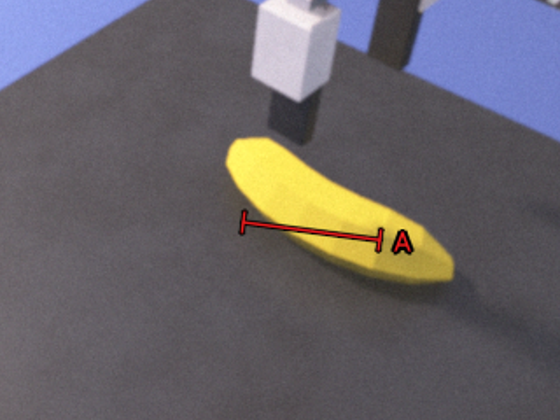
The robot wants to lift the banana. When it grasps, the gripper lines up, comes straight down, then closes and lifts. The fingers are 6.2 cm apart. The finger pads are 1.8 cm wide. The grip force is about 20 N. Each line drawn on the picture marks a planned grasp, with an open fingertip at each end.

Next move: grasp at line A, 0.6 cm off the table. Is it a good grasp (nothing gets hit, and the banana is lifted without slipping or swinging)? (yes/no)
no
